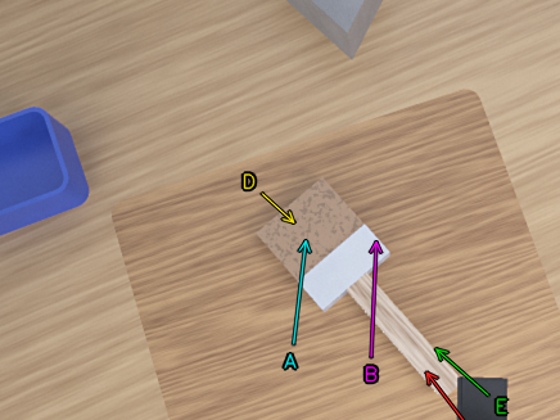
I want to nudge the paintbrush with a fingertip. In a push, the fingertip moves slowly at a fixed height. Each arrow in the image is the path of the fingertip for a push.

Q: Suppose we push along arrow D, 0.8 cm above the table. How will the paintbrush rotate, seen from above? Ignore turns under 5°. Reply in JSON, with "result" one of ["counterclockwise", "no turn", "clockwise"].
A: {"result": "no turn"}
